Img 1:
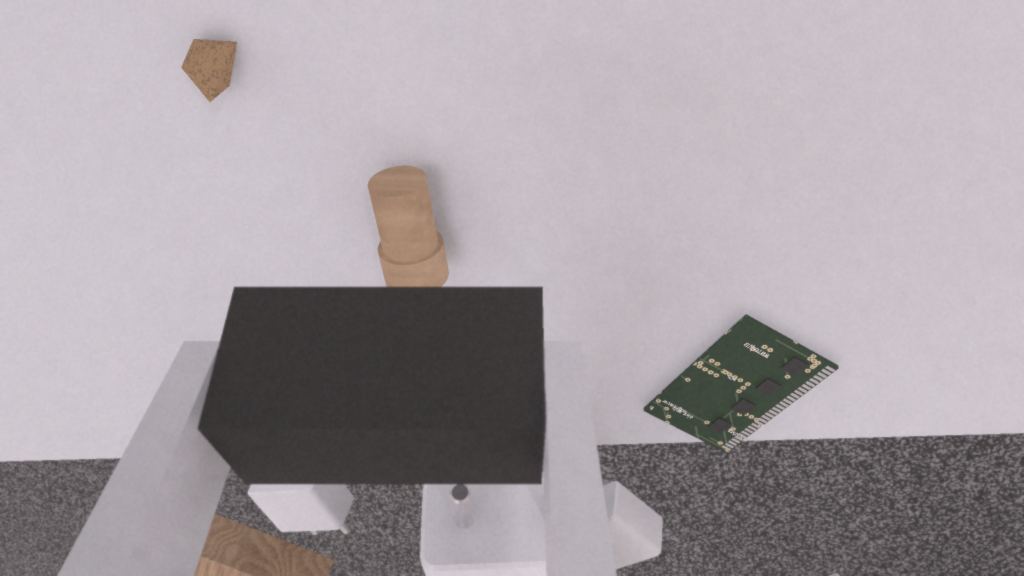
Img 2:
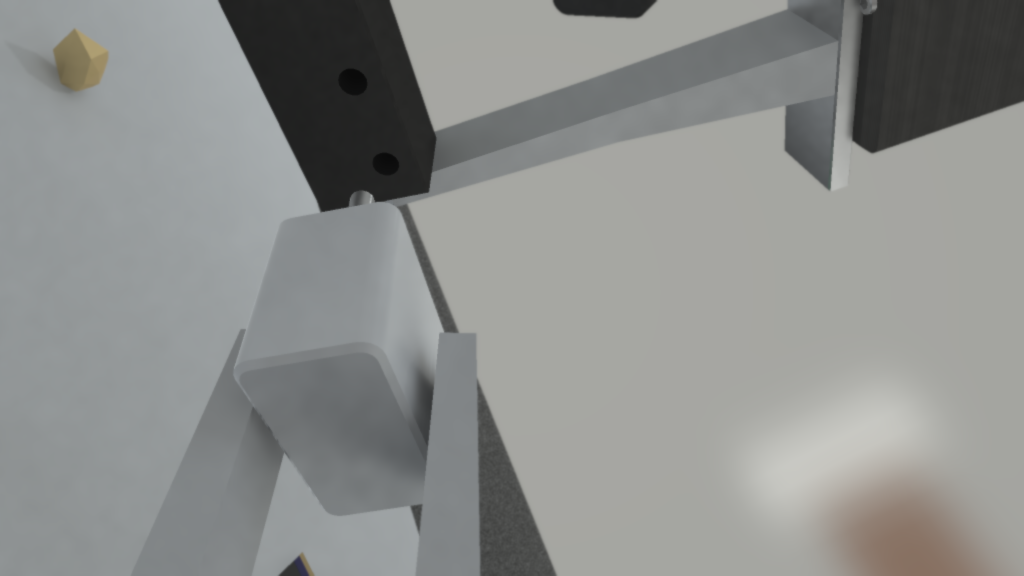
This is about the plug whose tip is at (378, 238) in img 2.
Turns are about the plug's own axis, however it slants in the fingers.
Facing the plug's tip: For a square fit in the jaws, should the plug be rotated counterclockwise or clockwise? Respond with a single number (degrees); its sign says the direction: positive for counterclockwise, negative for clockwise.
+12

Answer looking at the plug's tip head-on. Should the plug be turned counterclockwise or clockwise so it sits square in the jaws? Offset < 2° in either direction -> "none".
counterclockwise
